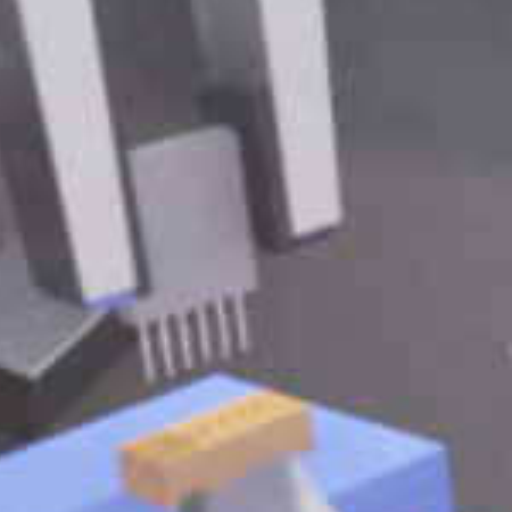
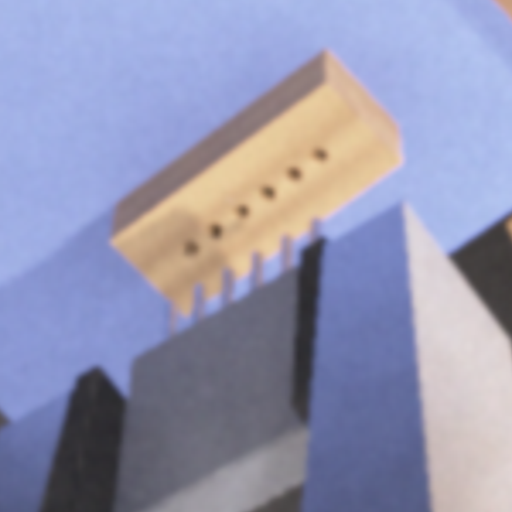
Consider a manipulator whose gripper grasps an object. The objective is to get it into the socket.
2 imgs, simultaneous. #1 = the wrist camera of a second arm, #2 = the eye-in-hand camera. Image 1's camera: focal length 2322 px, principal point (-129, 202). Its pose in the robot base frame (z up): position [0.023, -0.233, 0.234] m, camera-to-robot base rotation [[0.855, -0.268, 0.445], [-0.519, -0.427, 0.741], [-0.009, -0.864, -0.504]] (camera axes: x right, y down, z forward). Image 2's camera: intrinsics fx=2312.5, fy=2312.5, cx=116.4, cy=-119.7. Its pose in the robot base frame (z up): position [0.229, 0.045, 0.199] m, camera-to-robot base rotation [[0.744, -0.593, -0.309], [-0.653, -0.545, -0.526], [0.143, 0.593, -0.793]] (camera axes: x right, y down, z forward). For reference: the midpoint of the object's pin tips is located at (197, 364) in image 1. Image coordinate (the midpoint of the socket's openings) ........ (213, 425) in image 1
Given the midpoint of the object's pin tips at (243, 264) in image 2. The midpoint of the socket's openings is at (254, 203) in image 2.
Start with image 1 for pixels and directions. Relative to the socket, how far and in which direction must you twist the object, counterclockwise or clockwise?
Twist it 6° counterclockwise.

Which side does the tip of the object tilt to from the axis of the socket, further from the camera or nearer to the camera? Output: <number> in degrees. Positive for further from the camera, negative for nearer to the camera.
0

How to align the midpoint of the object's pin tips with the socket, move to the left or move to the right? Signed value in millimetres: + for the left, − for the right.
-1

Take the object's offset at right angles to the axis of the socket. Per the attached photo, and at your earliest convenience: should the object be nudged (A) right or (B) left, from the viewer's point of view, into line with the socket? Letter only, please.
A

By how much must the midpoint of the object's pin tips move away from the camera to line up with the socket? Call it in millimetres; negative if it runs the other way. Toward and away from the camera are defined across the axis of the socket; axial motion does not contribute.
0
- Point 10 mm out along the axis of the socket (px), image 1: (201, 343)
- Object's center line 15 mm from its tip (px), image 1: (179, 239)
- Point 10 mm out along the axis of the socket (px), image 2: (252, 275)
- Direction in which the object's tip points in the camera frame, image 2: [0.07, -0.39, 0.92]
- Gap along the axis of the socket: 8 mm
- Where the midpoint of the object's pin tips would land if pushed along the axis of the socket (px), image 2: (245, 209)
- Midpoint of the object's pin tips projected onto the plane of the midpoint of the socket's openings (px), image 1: (207, 427)

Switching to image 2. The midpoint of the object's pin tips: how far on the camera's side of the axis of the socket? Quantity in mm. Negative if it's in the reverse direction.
-1
